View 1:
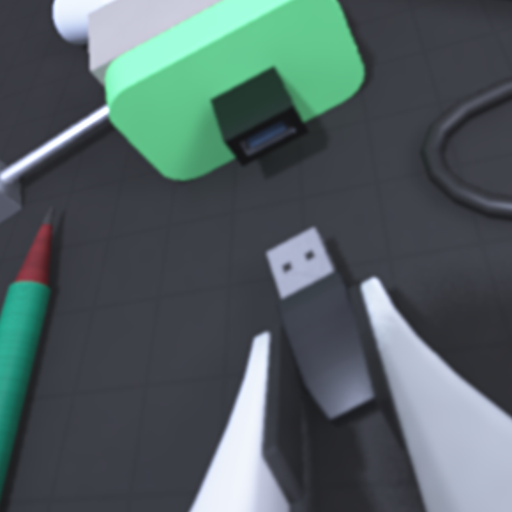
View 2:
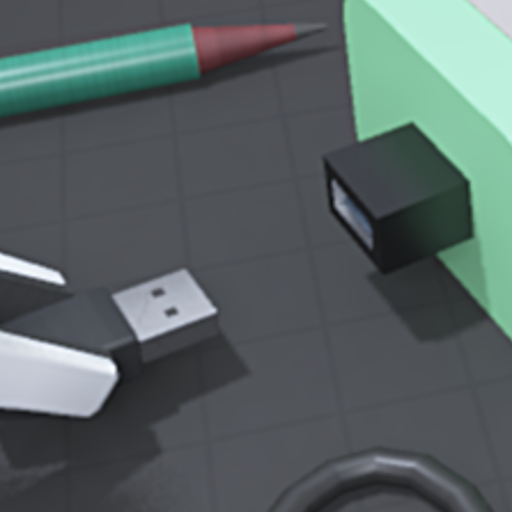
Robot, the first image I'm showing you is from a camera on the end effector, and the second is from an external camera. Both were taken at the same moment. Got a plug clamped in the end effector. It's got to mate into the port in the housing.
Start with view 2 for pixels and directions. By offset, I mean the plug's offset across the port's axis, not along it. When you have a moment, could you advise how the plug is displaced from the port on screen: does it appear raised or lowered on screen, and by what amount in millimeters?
Lowered, 3.6 mm

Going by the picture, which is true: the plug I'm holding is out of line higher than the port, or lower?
lower

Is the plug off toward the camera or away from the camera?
away from the camera

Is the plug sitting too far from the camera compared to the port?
Yes

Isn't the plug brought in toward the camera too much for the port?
No
